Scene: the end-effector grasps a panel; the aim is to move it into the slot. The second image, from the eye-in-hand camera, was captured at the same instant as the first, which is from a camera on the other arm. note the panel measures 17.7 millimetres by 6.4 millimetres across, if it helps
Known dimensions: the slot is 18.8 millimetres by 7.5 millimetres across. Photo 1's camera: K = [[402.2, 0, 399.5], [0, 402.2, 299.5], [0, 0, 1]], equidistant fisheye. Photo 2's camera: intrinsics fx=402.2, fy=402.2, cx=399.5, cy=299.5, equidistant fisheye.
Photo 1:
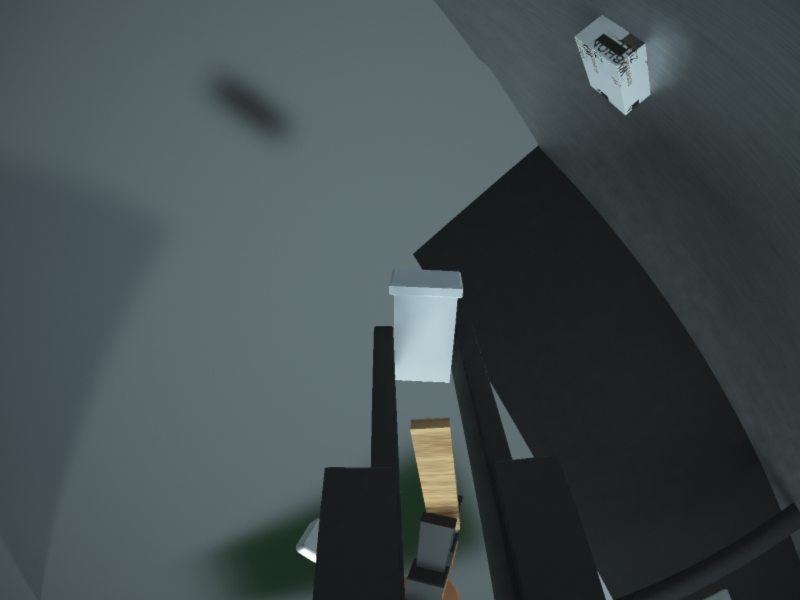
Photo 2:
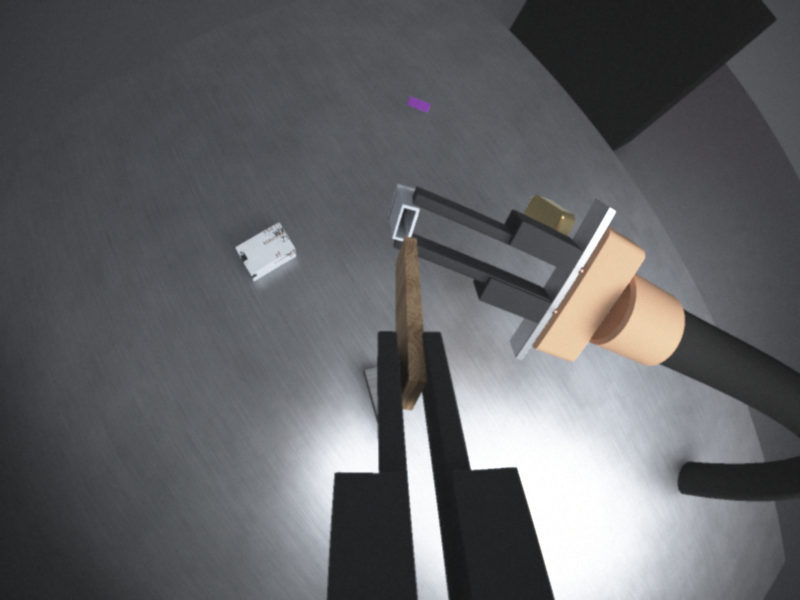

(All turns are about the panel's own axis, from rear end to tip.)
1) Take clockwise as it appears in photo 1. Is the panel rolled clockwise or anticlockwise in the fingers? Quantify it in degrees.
12.1° anticlockwise

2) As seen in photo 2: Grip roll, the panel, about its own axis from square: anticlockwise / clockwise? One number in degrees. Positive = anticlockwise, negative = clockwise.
-12.1

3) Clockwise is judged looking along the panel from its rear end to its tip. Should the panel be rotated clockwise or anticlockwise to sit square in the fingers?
Anticlockwise

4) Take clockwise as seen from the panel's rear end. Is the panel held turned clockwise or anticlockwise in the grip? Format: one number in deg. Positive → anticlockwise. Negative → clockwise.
-12.1
